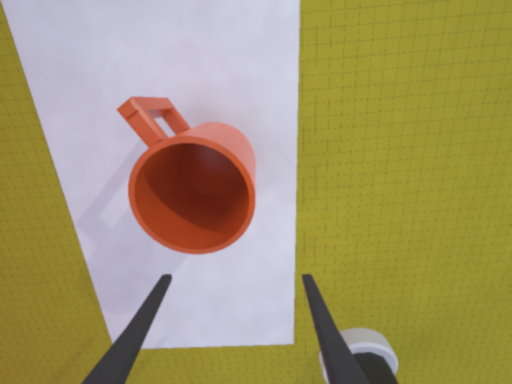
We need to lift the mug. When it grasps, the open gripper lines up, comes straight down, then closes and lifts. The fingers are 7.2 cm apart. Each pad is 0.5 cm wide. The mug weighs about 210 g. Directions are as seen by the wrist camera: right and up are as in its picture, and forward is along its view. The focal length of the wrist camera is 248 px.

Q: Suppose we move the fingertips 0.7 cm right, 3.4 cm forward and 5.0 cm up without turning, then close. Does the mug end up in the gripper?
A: Yes.

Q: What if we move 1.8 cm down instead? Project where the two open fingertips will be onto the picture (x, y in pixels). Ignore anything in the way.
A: (172, 309) and (302, 309)
